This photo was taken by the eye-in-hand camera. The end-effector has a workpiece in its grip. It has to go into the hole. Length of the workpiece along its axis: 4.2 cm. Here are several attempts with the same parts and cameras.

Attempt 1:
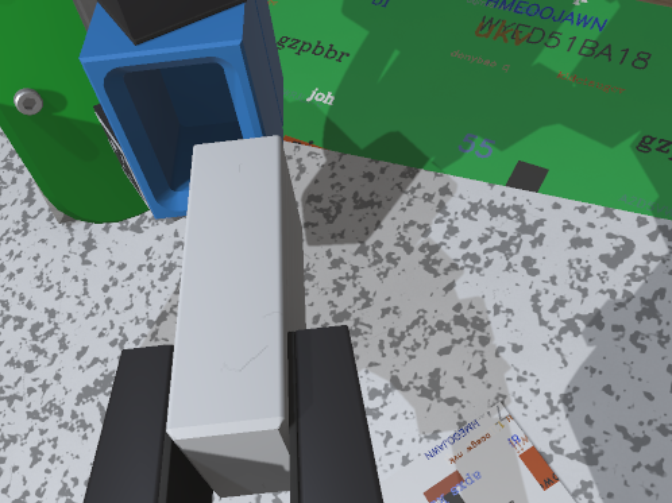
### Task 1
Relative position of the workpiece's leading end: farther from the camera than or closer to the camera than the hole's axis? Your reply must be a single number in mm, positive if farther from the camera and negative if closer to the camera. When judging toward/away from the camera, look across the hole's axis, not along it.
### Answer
6.1
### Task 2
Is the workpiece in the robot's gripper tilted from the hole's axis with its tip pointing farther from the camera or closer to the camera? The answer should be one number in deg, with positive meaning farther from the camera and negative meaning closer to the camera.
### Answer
-2
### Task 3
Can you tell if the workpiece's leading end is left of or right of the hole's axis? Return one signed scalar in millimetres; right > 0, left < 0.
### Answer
8.5
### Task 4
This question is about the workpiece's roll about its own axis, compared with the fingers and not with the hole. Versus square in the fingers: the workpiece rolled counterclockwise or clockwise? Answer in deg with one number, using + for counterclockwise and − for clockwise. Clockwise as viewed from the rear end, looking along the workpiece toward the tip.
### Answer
0
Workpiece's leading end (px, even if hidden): [252, 187]

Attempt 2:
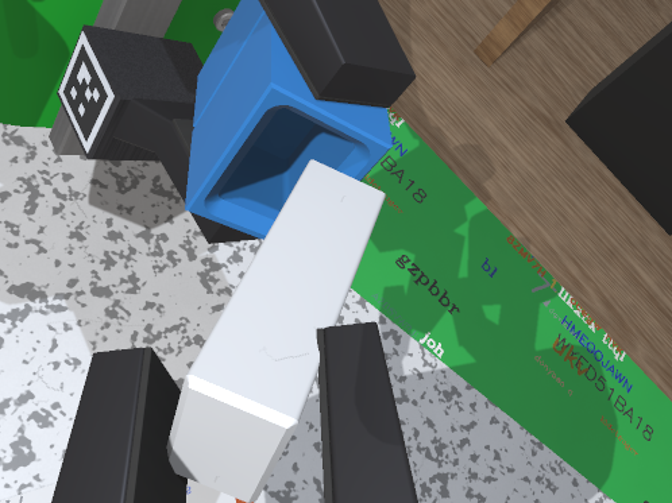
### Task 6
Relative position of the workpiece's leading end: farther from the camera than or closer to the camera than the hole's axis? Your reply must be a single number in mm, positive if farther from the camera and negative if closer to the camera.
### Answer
5.0
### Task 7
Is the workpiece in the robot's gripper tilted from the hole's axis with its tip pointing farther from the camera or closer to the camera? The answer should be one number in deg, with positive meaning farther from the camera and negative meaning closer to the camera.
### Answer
11
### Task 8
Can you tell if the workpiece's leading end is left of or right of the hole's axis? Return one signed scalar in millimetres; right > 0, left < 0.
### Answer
6.3
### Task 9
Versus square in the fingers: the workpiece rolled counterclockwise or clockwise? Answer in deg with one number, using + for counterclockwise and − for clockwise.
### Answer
-26
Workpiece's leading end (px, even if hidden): [329, 221]

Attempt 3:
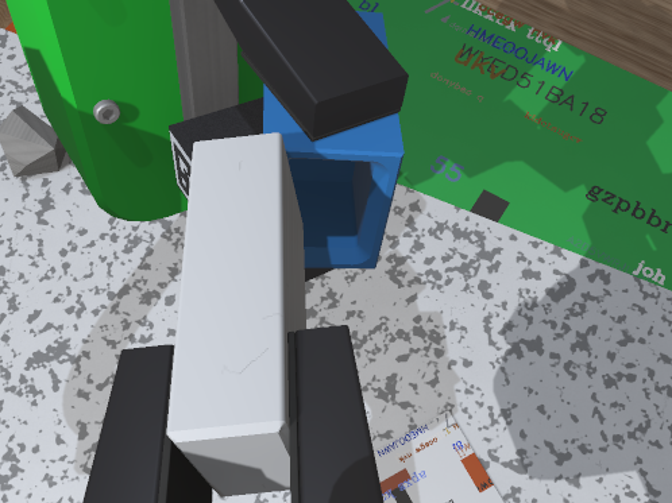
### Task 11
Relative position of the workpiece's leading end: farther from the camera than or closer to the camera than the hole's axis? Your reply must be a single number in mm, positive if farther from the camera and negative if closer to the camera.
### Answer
-7.3
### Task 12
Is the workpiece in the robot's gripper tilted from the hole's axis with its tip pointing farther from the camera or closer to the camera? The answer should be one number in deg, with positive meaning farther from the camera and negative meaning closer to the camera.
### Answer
0
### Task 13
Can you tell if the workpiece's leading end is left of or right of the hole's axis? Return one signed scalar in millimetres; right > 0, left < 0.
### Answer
-10.8
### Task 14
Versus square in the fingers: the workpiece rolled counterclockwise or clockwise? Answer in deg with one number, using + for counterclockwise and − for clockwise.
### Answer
0
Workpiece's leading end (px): [252, 184]

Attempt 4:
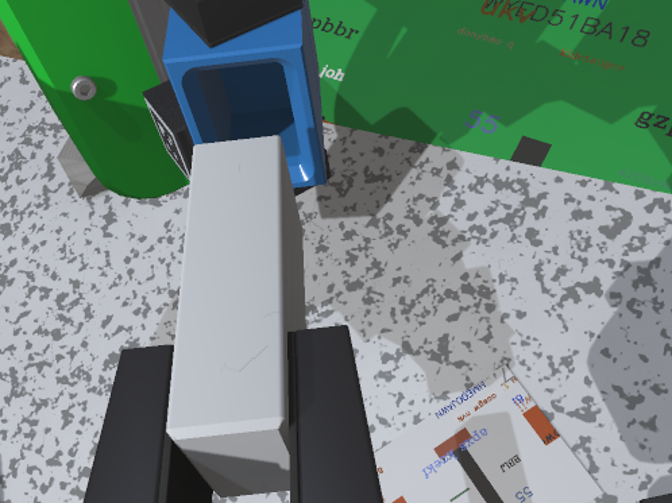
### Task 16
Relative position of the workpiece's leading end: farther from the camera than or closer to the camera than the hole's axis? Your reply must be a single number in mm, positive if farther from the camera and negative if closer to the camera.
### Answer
0.0
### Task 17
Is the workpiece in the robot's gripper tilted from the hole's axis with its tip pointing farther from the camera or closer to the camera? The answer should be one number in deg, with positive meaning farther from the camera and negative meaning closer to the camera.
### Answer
0
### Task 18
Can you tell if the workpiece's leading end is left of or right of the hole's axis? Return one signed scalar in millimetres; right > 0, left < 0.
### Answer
0.0
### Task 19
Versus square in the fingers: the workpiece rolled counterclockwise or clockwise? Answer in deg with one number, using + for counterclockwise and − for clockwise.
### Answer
0
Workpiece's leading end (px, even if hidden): [252, 187]

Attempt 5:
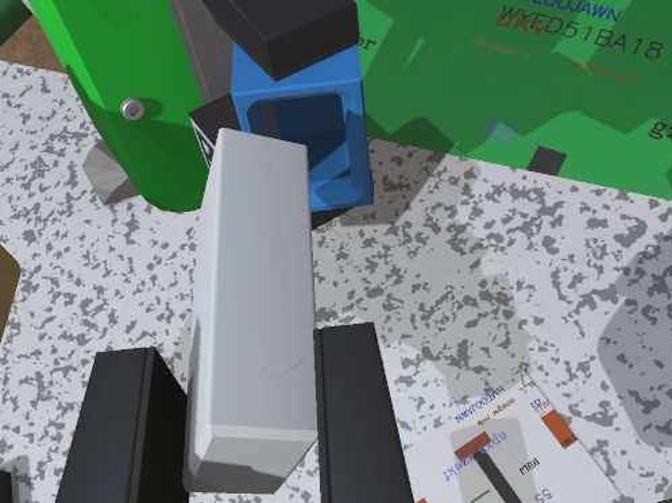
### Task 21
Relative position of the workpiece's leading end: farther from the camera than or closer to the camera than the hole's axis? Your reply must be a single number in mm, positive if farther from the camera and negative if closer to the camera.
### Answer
-6.9
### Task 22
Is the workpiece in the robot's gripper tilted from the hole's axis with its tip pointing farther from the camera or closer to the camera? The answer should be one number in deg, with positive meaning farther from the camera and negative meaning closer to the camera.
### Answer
-2
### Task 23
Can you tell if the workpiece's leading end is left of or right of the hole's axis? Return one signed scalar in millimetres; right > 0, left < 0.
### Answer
-9.1
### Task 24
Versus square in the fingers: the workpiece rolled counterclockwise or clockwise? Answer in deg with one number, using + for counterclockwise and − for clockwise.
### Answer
-25
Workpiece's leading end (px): [250, 181]

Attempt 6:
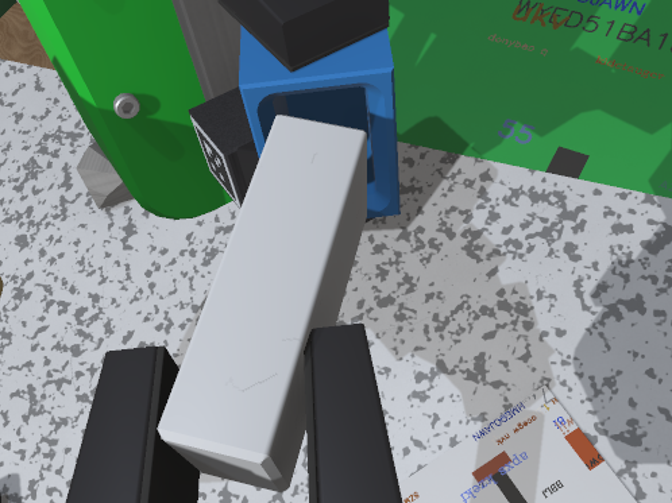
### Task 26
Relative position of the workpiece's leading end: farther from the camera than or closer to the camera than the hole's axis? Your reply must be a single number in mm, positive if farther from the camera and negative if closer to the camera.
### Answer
-1.8
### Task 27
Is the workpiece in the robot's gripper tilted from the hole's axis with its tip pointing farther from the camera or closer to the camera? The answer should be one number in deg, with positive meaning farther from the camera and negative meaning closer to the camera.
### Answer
-10
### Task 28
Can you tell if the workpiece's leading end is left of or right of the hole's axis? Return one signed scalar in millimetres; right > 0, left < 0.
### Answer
-0.4
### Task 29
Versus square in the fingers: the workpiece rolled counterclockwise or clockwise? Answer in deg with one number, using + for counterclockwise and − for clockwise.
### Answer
-4
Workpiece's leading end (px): [326, 165]

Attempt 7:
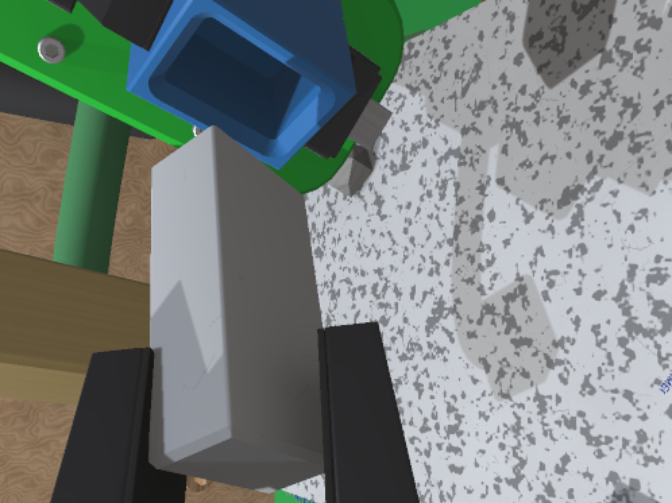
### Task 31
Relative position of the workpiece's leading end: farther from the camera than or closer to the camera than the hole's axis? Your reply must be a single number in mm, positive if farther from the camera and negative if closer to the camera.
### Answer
5.0
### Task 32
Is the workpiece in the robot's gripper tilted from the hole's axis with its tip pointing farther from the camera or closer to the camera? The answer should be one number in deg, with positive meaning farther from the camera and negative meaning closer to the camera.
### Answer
-1
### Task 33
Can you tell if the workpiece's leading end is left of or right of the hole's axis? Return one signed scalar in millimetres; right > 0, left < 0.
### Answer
-2.2
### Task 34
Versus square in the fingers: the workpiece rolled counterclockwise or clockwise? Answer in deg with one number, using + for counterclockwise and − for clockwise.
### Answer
29
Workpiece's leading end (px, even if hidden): [231, 179]

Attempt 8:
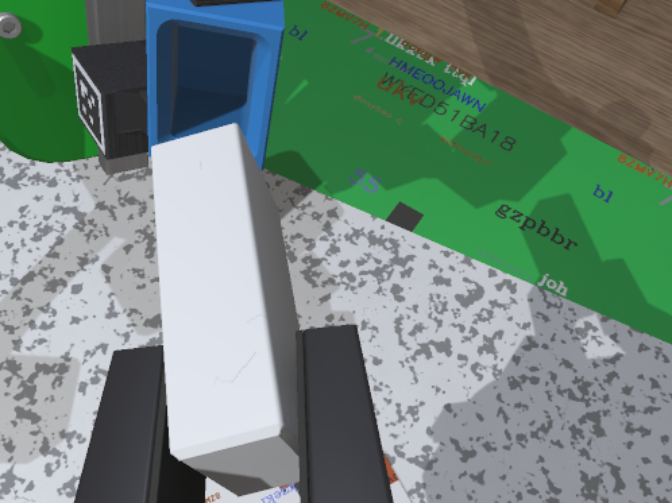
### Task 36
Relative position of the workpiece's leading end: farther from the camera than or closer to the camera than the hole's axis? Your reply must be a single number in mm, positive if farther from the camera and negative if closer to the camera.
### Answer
-0.6
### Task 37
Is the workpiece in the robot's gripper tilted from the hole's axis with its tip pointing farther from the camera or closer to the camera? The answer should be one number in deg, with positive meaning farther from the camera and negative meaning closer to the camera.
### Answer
-8
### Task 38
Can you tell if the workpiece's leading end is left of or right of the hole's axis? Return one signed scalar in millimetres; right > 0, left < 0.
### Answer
1.8
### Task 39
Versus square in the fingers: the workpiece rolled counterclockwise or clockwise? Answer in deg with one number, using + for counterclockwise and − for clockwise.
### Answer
6
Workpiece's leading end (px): [219, 177]
